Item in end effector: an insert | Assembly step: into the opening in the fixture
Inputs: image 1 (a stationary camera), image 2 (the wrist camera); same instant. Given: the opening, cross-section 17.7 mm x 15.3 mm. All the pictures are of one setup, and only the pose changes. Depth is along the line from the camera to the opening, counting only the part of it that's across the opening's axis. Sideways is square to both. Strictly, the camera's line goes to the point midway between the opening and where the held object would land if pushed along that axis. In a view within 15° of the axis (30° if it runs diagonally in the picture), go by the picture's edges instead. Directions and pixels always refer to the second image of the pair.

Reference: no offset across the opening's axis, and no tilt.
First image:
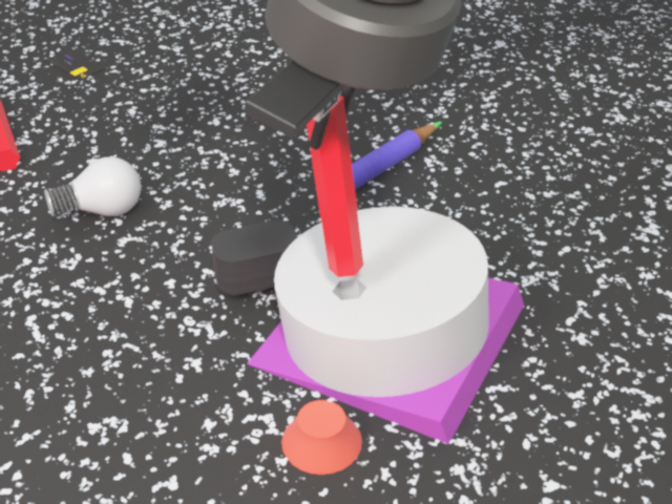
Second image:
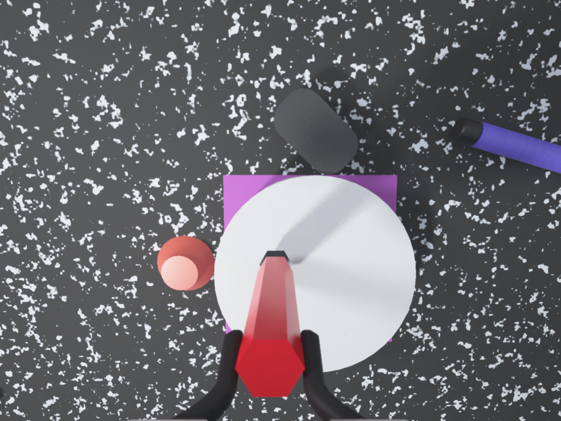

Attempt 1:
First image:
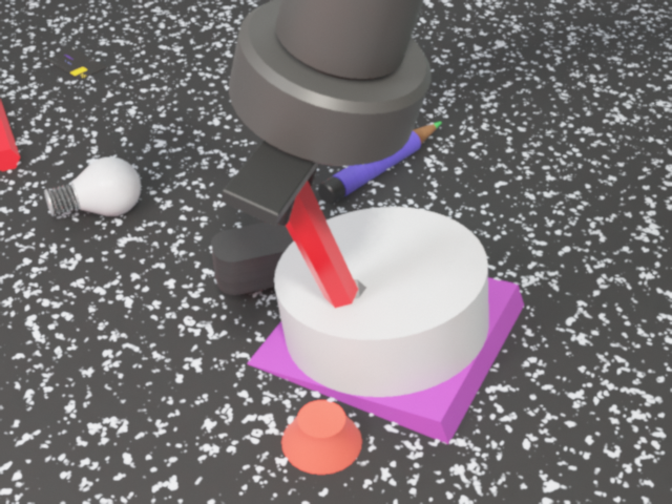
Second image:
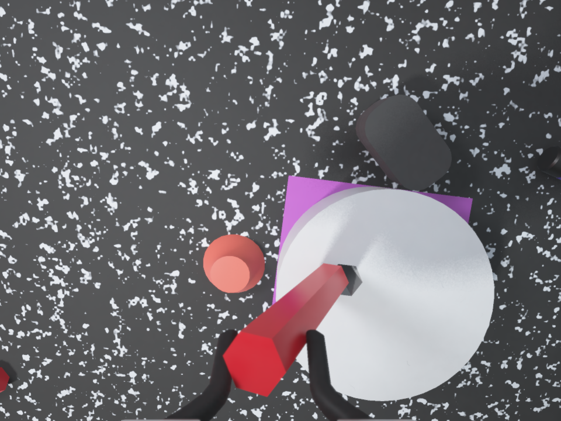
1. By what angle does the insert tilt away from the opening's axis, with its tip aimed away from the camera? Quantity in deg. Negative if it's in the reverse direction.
12

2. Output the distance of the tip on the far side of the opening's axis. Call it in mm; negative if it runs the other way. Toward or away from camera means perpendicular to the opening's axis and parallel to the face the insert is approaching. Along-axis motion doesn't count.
-4.5
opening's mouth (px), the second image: (344, 280)

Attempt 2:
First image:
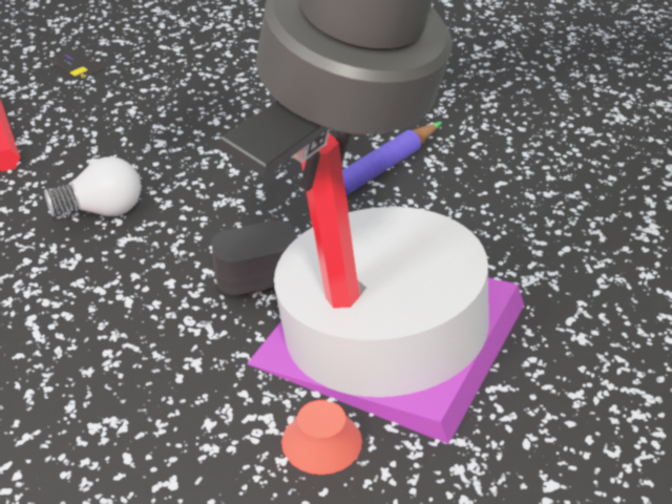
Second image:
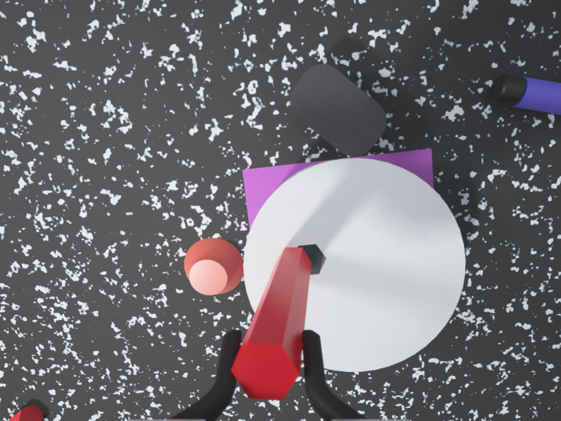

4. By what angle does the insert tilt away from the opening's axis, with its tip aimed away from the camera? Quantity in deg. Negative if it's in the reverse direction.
-2

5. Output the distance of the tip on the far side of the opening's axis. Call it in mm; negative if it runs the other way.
0.9
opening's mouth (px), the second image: (308, 260)

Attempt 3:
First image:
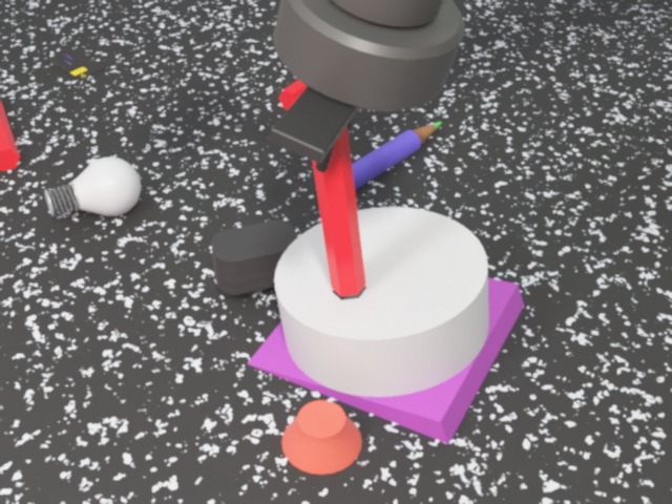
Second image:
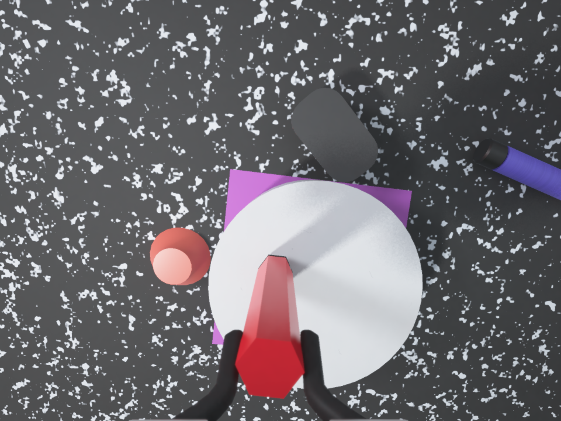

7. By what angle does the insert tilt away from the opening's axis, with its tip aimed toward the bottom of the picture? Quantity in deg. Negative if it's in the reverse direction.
0

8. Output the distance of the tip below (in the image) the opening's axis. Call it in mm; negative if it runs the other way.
-0.1
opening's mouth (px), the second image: (275, 270)
